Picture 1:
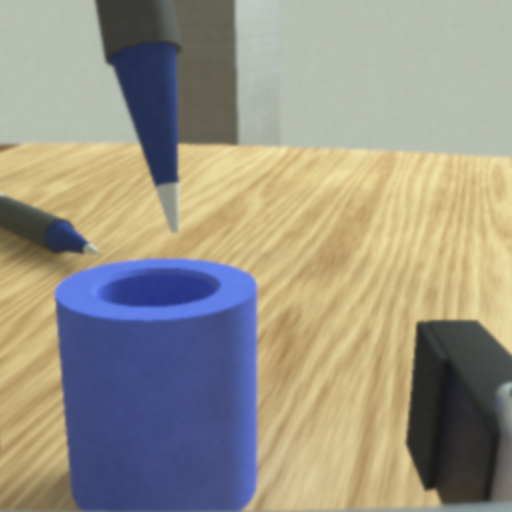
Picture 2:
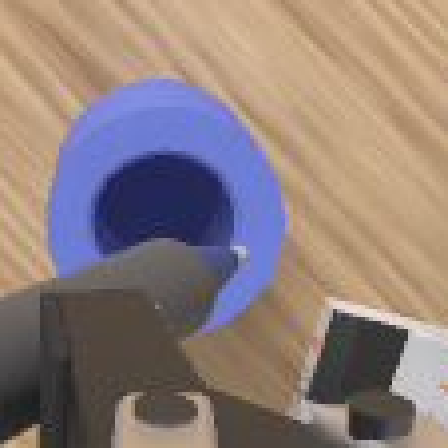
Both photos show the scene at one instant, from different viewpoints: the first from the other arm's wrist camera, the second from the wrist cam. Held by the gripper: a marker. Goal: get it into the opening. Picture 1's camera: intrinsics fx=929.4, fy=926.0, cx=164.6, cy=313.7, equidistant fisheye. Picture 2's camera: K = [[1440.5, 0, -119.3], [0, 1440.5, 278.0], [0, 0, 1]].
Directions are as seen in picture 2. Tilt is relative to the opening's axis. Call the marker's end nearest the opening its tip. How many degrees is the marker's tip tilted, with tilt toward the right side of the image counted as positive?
23.0°
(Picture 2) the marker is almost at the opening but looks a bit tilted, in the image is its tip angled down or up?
its tip is angled down.
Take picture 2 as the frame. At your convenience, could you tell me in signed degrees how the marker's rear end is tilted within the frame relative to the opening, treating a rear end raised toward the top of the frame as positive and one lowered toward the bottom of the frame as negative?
+2.1°
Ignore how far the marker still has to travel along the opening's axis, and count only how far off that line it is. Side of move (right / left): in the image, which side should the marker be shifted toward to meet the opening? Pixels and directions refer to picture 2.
Left
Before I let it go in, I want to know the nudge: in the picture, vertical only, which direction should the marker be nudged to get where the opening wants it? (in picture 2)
Up
